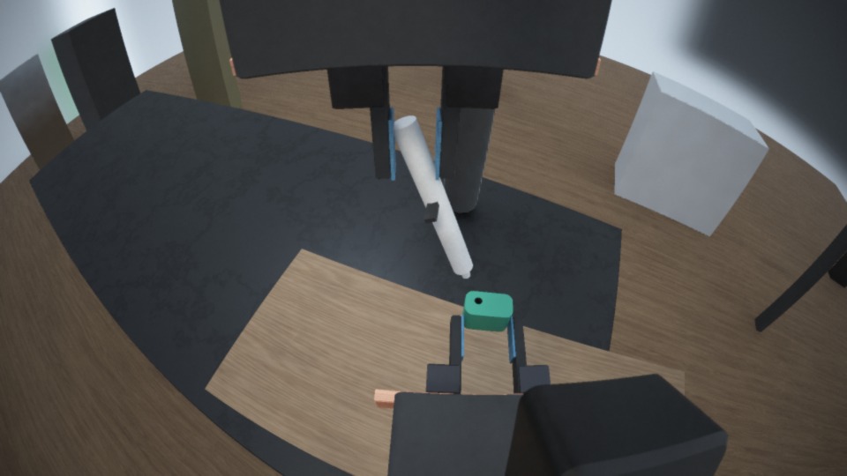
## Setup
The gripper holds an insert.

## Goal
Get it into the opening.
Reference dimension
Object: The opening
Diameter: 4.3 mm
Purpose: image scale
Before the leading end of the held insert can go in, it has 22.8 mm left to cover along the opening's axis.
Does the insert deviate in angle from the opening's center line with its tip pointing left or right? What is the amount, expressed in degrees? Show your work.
Tip at [466, 275]
50 mm back along its center line: [431, 189]
If it were straight, that would be at [481, 191]
The difference has a component of 49.9 px left
At about 2.78 px/mm, that's 49.9 / 2.78 = 17.9 mm
Its rear end leans asin(17.9 / 50) = 21° that way, so its tip points right
Final answer: Right, 21°
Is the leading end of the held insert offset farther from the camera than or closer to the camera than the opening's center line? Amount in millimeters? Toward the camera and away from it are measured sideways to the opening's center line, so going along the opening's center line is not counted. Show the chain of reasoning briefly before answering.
Tip at [466, 275], opening at [478, 300]
Gap along the axis ≈ 22.8 mm
Pushed straight in, it lands at [461, 301]
Its miss has a component of 4.5 px closer to the camera
Scale that way ≈ 1.65 px/mm
Offset = 4.5 / 1.65 = 2.7 mm
Final answer: Closer, 2.7 mm
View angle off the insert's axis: 42°
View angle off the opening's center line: 33°
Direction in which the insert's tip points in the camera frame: [0.33, 0.69, 0.64]
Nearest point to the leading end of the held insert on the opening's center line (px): [485, 274]
